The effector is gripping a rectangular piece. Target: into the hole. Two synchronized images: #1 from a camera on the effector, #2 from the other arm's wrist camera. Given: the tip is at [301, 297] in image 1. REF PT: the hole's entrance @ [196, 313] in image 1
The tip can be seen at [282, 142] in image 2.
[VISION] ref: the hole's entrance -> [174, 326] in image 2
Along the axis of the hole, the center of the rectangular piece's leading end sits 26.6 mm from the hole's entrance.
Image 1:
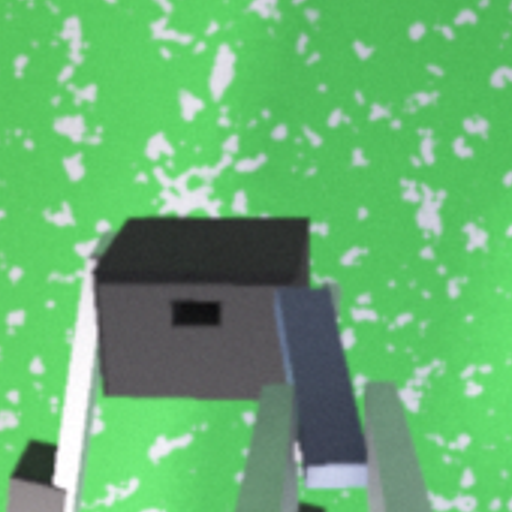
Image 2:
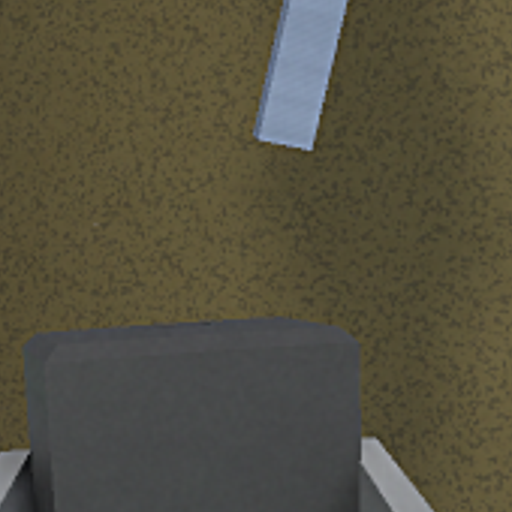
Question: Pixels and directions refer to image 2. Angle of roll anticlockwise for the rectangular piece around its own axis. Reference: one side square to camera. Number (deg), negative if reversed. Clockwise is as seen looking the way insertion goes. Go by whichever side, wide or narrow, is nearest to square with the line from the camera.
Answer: 14.2
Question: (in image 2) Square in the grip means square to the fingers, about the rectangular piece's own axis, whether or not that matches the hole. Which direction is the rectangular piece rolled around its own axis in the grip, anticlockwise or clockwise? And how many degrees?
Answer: 7.8 degrees clockwise
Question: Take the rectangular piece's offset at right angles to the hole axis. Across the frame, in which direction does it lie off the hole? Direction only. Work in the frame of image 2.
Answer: right
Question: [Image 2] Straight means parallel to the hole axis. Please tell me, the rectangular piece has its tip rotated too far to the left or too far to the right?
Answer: Too far to the left.
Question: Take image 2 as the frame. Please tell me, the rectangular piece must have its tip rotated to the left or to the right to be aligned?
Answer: To the right.
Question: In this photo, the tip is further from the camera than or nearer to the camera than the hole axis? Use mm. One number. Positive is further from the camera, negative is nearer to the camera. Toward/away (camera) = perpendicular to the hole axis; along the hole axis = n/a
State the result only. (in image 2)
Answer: 19.8
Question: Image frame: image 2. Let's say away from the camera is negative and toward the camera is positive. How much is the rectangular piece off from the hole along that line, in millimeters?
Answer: -19.8 mm
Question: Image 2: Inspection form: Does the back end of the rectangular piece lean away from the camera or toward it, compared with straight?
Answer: The back end leans 13.3° toward the camera.
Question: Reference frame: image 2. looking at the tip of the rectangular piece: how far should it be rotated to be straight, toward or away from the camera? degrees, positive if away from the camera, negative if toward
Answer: -13.3°
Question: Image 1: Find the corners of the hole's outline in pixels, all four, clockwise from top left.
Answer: [170, 300], [221, 300], [222, 327], [172, 326]
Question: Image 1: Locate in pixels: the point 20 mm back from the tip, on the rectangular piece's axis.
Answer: [318, 382]
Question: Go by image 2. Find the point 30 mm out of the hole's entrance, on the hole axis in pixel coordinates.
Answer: [163, 110]
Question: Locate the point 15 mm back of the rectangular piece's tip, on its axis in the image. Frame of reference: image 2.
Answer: [303, 49]
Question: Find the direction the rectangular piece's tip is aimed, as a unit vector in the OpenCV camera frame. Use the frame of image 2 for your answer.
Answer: [-0.20, 0.87, 0.45]
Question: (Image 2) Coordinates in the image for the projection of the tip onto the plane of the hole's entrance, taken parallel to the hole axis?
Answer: [289, 312]
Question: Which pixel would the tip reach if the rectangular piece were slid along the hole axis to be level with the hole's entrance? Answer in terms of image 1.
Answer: [311, 243]
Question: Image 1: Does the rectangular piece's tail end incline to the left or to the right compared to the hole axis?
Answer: right
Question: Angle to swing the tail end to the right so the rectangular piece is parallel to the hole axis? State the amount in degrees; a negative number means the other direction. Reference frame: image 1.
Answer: -15.0
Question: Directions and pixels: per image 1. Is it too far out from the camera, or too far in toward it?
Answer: Too far in toward the camera, 19.9 mm.
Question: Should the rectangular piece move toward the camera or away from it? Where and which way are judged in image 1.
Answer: away
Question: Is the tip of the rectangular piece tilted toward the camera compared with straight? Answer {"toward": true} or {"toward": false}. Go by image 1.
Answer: {"toward": true}
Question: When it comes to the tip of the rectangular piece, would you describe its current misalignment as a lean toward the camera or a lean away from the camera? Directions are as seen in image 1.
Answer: Toward
